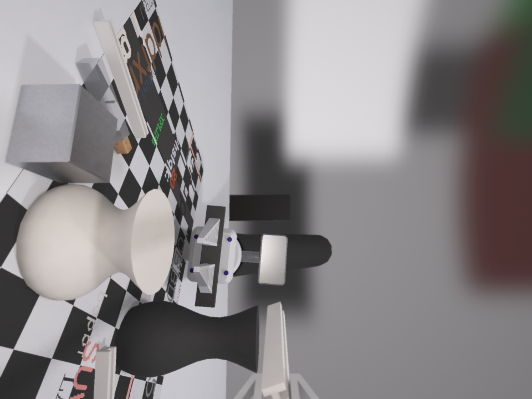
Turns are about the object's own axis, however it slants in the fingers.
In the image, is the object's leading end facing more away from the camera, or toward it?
away
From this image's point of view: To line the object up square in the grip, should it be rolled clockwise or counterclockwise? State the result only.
clockwise
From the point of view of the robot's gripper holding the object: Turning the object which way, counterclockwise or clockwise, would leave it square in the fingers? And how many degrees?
19° clockwise
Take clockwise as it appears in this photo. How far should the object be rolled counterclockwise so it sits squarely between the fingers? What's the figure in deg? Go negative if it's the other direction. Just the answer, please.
-19
